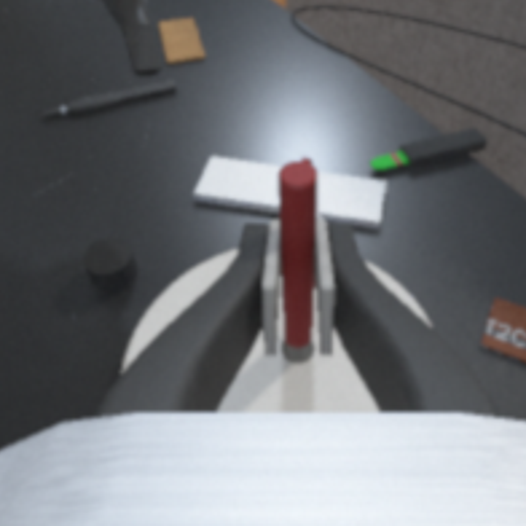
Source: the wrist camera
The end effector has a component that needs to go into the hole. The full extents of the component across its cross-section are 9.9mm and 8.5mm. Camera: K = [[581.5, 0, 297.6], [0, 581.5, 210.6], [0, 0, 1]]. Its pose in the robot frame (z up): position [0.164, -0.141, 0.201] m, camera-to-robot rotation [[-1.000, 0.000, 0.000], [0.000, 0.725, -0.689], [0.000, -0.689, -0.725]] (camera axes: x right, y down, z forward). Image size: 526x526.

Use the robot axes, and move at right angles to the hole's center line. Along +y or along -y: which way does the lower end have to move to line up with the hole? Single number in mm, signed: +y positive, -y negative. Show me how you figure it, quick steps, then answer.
Move right ≈ -0.1 mm, along [-1.00, 0.00, 0.00]
Move to the far side ≈ -2.5 mm, along [0.00, -1.00, 0.00]
y: -0.1 × 0.0 + -2.5 × -1.0 = 2.5 mm
Answer: 2.5
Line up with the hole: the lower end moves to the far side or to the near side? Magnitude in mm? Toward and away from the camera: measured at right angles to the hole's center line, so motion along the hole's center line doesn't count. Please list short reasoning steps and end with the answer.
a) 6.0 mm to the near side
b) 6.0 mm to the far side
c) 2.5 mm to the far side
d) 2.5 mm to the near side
Lower end at [298, 336], hole at [297, 348]
Gap along the axis ≈ 2.2 mm
Pushed straight in, it lands at [298, 340]
Its miss has a component of 7.8 px to the far side
Scale that way ≈ 3.07 px/mm
Offset = 7.8 / 3.07 = 2.5 mm
Answer: d
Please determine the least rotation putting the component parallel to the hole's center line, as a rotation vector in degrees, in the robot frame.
[0, 0, 0]
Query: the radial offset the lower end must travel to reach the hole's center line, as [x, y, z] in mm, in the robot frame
[0.1, 2.5, 0.0]
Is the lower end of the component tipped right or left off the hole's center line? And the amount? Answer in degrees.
0°
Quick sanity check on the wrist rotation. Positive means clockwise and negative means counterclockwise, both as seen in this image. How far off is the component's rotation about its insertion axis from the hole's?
21°
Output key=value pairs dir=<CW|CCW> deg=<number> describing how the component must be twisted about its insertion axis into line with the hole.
dir=CCW deg=21
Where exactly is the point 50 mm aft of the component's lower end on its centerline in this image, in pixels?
[298, 216]
